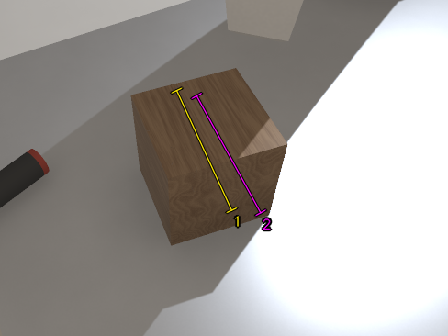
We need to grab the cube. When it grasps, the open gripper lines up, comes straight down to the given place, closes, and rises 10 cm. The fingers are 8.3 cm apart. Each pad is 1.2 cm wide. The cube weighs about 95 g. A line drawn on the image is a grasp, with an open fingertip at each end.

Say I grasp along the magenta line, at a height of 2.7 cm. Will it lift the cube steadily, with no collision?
Yes.
